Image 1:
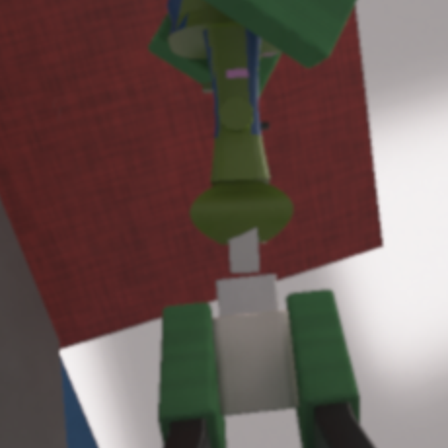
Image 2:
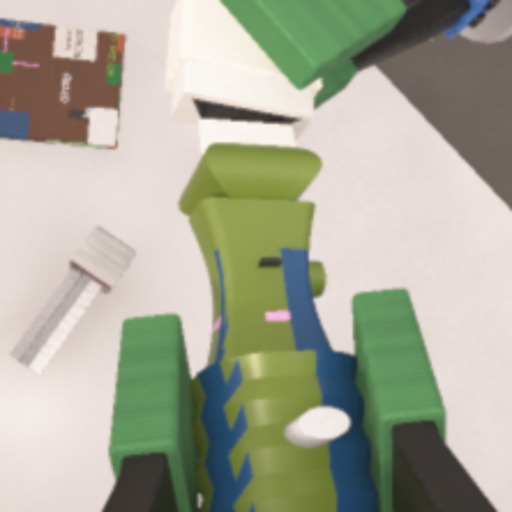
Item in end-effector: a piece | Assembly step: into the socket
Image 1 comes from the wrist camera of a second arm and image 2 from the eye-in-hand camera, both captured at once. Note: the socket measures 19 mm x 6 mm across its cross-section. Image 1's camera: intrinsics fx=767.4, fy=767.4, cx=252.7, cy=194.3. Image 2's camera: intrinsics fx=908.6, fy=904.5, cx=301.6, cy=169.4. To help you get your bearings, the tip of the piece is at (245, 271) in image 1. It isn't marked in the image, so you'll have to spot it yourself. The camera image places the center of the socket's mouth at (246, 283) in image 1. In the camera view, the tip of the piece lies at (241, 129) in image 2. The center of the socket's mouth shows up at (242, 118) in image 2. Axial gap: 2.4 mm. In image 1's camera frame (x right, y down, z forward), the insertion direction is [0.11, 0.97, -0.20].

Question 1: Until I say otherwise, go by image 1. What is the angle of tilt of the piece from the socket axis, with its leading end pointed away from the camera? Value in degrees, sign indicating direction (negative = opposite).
7
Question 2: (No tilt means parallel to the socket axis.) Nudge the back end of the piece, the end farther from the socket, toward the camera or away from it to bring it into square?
Away from it
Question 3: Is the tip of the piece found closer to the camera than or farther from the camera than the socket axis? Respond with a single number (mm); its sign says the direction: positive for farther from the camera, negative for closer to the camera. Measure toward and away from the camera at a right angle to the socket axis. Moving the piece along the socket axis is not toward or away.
0
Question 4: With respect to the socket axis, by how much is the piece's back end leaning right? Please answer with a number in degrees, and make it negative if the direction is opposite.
3
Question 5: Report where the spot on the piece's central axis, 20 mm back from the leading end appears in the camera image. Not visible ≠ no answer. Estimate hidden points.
(240, 172)
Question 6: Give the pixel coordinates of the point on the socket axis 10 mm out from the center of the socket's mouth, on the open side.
(241, 234)
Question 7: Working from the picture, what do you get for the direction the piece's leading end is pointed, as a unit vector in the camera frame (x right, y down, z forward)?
[0.05, 1.00, -0.08]
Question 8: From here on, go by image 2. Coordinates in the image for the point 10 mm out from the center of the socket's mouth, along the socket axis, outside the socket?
(240, 165)
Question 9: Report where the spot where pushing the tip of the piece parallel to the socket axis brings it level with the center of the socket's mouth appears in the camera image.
(242, 118)
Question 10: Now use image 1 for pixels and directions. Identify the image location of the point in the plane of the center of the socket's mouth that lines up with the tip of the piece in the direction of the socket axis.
(246, 283)
